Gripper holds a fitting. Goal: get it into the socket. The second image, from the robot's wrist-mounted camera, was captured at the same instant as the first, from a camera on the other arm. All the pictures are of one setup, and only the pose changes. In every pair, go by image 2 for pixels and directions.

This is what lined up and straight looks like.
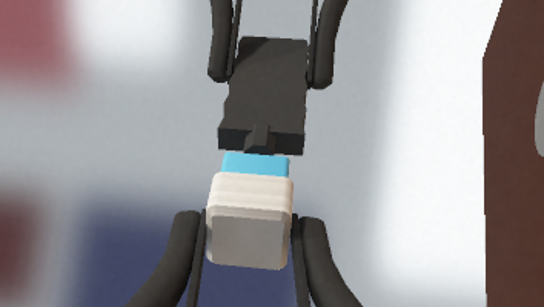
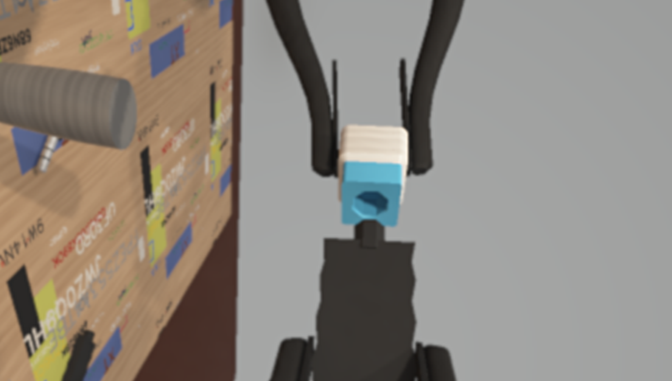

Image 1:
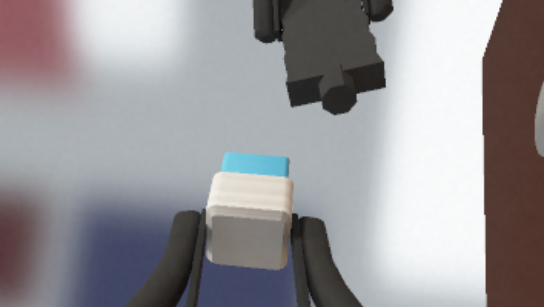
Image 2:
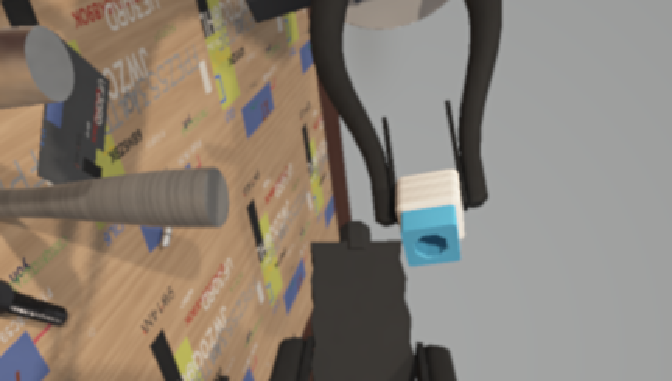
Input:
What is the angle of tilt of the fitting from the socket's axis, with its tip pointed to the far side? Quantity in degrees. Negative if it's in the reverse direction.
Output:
1

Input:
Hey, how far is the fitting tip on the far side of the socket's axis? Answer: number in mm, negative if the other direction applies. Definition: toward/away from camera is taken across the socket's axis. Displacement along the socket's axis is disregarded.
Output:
-16.7

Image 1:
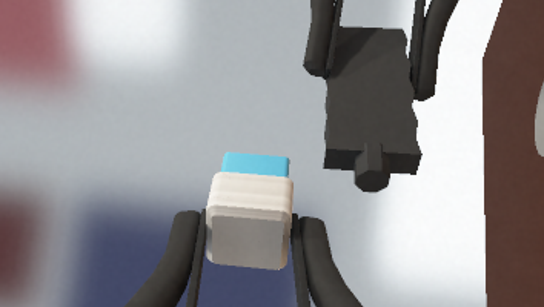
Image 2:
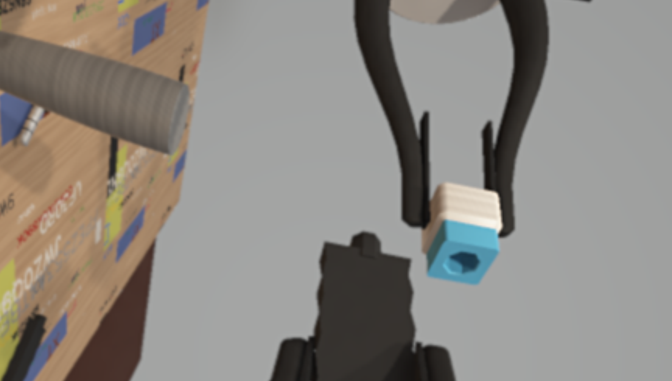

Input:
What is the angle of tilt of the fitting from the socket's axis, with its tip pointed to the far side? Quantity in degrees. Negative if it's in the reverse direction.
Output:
7

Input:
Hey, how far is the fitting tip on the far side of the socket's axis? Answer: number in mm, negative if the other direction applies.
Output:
-11.5

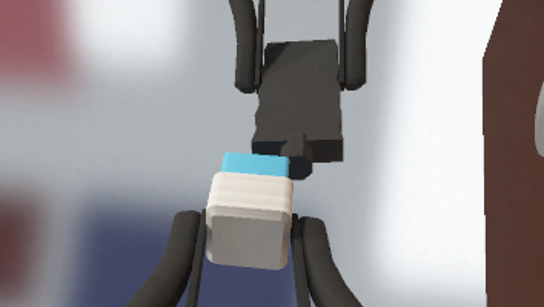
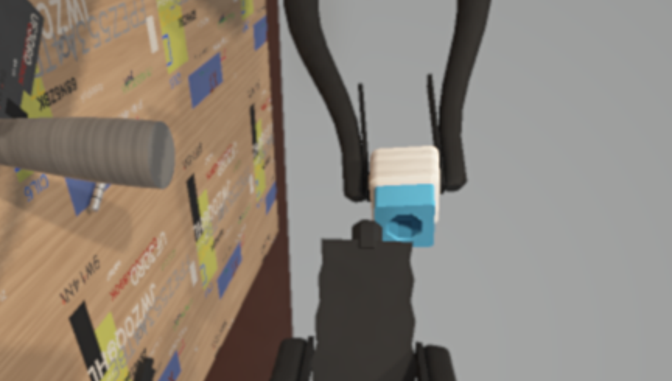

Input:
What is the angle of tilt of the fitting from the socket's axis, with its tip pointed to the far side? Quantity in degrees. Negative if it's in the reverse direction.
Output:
0

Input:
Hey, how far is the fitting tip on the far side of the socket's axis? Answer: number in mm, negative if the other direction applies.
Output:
-2.1
